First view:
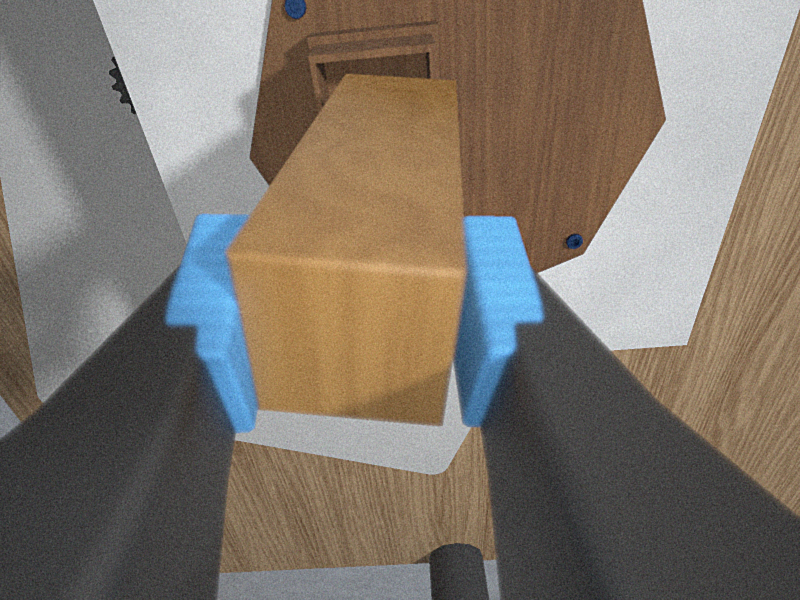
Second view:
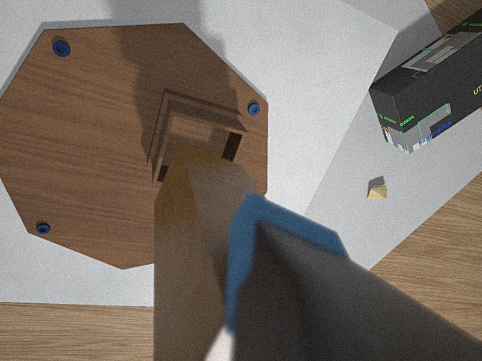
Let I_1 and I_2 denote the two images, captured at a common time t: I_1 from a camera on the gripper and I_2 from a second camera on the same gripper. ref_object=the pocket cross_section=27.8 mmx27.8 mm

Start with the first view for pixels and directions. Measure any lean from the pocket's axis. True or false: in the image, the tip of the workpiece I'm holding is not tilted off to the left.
True

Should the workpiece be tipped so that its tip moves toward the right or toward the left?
Its tip should move toward the left.

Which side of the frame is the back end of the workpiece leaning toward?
Left

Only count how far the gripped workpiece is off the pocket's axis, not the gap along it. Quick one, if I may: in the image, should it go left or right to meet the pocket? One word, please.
left

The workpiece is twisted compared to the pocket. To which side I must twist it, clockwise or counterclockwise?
Counterclockwise

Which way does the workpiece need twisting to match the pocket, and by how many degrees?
Counterclockwise, 7°

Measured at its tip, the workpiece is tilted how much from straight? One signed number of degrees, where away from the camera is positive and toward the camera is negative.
-2°

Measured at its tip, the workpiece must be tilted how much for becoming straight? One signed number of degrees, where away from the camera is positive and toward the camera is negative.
+2°
